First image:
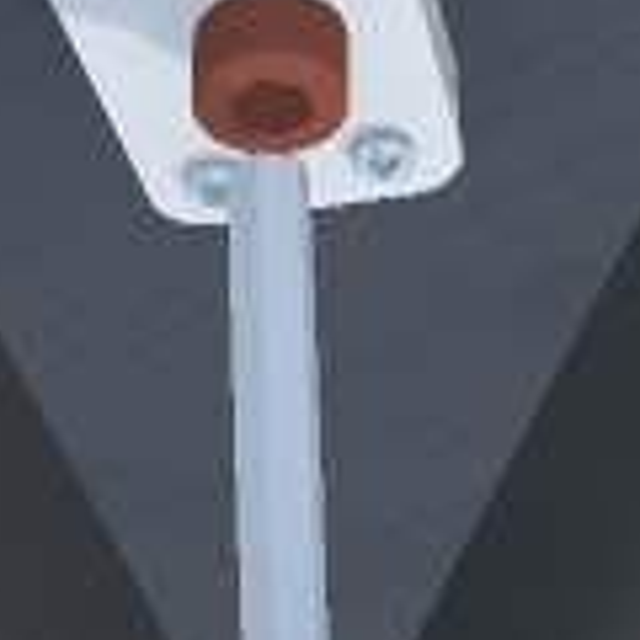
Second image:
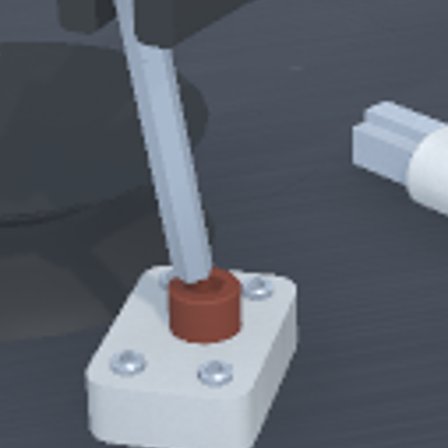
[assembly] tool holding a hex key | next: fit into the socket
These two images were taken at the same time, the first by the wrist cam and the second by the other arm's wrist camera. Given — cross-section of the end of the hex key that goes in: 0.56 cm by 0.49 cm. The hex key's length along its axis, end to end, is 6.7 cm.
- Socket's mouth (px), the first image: [270, 108]
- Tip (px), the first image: [267, 166]
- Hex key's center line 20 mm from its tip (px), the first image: [277, 443]
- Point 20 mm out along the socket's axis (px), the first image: [271, 341]
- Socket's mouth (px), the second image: [204, 284]
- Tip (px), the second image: [193, 271]
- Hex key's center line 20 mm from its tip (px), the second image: [171, 165]
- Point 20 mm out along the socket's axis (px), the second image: [199, 157]
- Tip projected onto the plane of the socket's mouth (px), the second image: [194, 291]
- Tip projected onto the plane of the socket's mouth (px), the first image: [267, 131]
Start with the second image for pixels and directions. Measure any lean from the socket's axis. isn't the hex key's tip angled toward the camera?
no
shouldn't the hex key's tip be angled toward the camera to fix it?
yes
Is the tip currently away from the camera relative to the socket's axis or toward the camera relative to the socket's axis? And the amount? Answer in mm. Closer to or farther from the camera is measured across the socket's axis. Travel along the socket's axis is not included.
1.9 mm toward
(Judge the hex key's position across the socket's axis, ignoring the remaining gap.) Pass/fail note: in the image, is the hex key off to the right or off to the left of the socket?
Off to the left
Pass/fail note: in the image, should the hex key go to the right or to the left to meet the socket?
To the right
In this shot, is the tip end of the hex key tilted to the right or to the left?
It's tilted to the right.
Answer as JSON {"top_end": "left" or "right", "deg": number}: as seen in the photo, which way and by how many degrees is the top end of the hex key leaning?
{"top_end": "left", "deg": 7}
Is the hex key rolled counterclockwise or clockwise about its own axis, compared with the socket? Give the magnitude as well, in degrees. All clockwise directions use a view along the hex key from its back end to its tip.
1° counterclockwise
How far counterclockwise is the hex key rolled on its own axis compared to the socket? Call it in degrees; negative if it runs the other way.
1
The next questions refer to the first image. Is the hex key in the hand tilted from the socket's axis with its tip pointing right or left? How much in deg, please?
2° left
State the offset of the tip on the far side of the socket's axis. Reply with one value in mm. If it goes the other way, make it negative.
2.3
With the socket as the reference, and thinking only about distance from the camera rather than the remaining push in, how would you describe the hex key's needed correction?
Closer to the camera
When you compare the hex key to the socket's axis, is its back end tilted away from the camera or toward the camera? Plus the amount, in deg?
16° away
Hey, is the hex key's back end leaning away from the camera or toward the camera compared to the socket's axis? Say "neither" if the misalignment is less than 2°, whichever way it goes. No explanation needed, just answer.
Away
